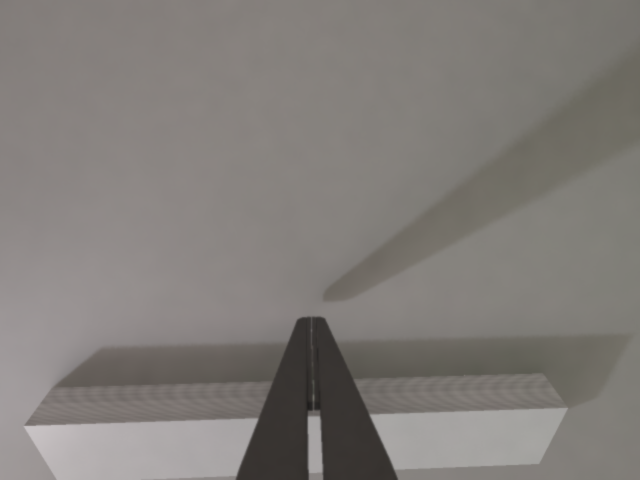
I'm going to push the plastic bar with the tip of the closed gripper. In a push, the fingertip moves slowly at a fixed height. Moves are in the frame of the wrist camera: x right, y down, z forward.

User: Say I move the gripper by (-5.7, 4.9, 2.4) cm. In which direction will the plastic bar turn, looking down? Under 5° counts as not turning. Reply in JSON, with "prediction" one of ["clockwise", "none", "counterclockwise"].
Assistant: {"prediction": "counterclockwise"}
